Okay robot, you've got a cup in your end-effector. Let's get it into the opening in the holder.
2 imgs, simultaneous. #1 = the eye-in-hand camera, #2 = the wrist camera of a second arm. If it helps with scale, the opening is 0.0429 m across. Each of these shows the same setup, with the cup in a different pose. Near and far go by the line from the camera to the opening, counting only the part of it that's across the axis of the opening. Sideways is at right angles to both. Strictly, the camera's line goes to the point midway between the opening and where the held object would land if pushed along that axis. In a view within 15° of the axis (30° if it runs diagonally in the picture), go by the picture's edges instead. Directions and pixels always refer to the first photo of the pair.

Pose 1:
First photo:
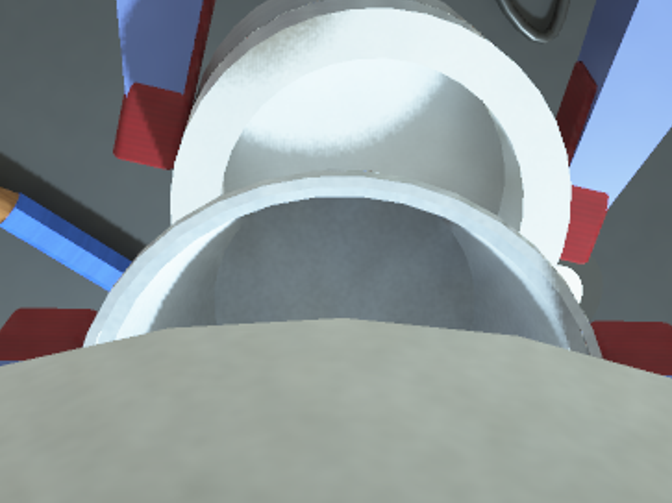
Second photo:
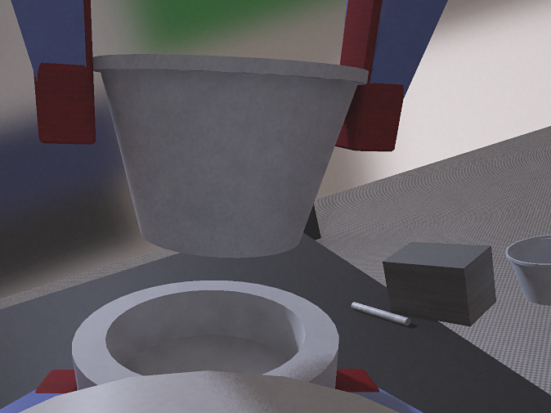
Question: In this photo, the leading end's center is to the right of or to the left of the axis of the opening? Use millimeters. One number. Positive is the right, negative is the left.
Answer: -6.3
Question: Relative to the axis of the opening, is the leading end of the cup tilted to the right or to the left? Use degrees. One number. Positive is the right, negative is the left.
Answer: 4
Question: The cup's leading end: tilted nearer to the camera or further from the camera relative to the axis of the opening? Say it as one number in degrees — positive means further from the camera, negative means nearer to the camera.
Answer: 1
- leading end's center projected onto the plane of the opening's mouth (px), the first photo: (335, 245)
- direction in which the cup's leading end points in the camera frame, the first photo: [0.00, -0.25, 0.97]
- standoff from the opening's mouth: 19.6 mm

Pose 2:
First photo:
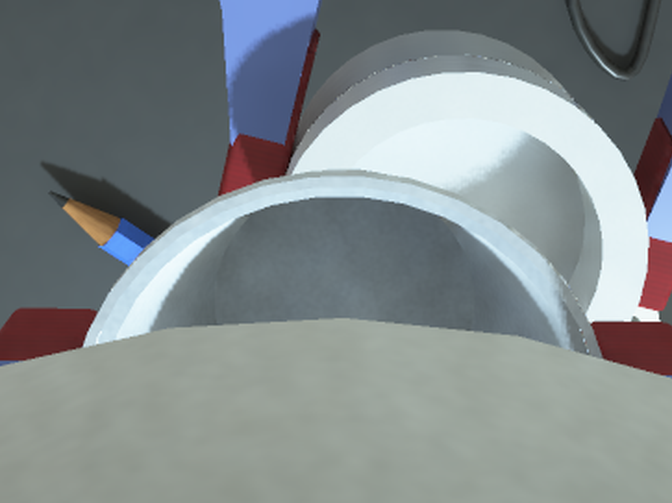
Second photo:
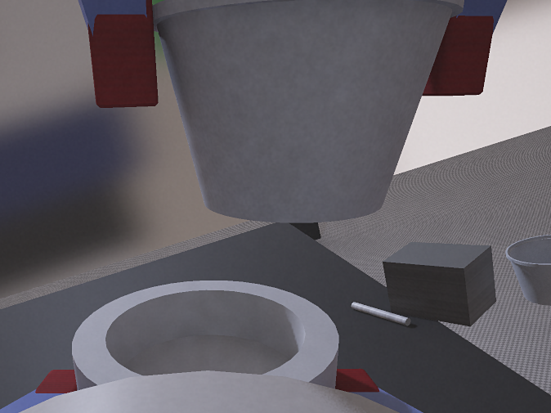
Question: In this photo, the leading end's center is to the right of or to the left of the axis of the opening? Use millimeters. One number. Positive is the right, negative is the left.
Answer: -16.2
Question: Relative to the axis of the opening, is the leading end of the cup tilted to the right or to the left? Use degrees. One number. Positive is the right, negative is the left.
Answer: 0
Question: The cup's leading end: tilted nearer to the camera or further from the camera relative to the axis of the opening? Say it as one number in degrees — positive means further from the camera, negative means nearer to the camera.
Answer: 0
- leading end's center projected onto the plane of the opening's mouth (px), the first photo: (346, 227)
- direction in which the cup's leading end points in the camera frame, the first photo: [0.00, -0.25, 0.97]
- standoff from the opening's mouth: 27.8 mm

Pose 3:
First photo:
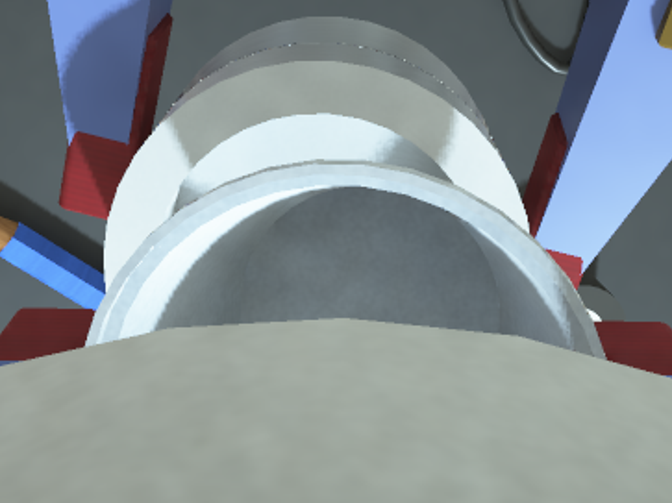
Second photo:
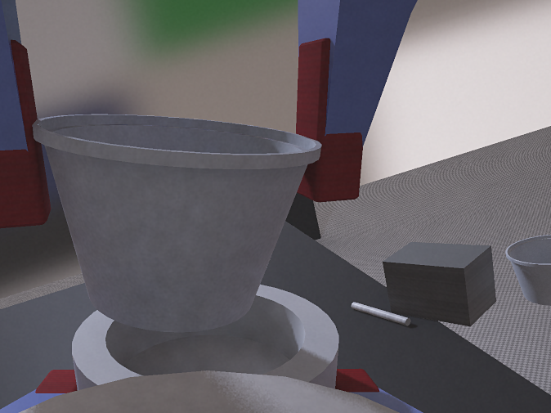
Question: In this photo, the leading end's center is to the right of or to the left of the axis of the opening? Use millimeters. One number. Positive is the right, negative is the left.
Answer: 6.6
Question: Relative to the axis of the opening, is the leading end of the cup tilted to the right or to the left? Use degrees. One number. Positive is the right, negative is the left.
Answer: 6
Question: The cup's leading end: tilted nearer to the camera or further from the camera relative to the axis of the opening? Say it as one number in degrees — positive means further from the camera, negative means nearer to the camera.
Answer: 3
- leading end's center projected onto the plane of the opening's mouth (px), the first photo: (368, 281)
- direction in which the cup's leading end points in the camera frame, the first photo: [0.09, -0.19, 0.98]
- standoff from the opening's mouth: 9.0 mm

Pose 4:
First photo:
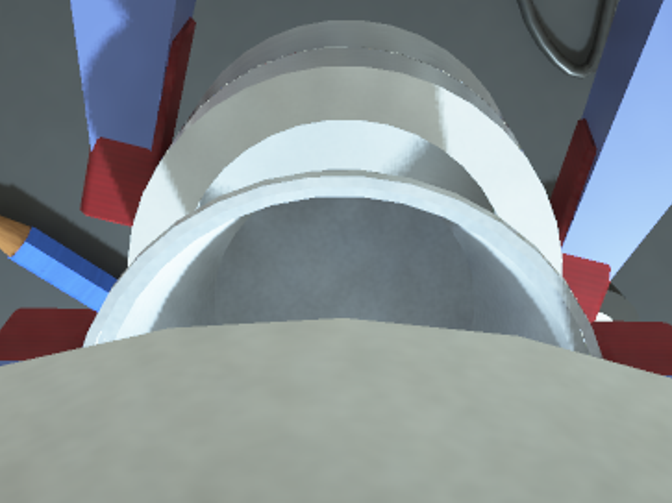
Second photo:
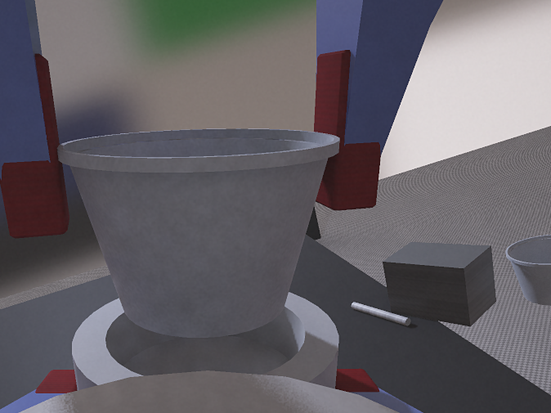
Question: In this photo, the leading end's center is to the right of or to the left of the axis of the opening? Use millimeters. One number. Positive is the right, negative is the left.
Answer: 0.0
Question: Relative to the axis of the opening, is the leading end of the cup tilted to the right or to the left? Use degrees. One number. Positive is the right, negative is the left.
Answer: 0
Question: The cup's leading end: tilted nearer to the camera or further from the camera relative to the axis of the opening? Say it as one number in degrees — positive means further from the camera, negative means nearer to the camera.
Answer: 0
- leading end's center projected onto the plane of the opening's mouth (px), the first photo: (345, 279)
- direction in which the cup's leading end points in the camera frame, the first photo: [0.00, -0.25, 0.97]
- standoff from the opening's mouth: 6.9 mm

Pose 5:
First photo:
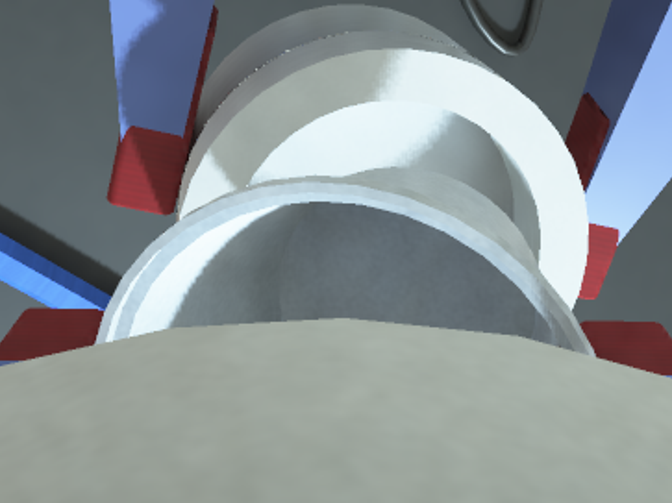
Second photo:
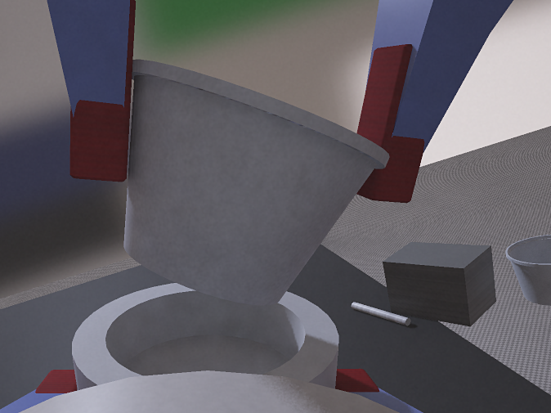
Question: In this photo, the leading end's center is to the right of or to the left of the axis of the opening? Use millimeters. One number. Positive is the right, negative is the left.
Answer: -0.3
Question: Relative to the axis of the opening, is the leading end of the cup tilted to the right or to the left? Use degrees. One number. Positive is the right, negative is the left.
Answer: 20
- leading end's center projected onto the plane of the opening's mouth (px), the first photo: (386, 258)
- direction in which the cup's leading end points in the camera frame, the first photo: [0.24, -0.27, 0.93]
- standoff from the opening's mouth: 13.5 mm

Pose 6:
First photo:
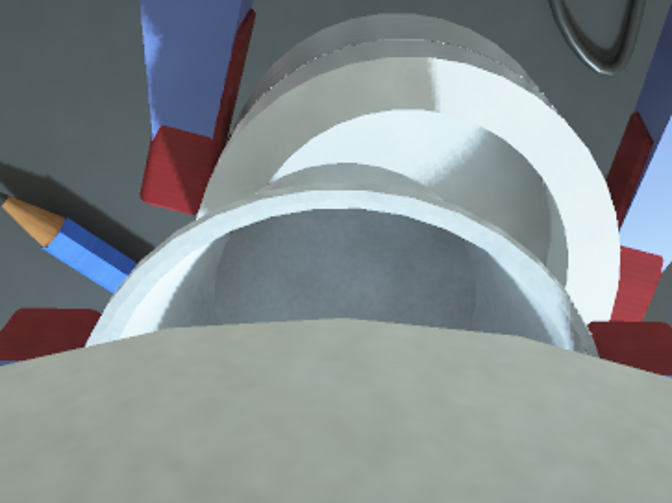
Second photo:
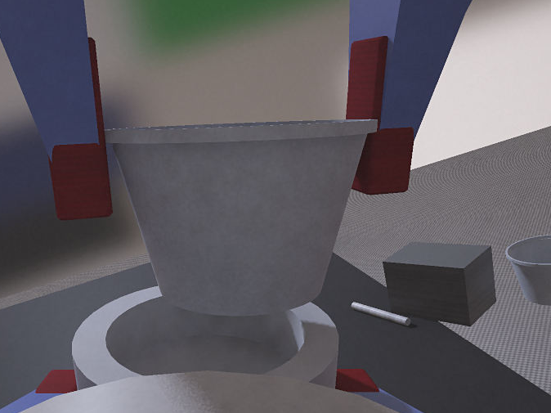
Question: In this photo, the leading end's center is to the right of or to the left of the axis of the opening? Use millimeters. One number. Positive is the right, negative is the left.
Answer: -7.9
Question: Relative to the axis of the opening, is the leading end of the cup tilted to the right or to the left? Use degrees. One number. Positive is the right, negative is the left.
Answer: 0
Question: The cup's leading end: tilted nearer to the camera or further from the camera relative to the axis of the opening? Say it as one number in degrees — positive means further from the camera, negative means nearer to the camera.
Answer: -3
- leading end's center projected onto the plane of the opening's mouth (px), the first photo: (346, 265)
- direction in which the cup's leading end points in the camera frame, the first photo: [0.00, -0.30, 0.95]
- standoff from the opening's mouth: 9.3 mm
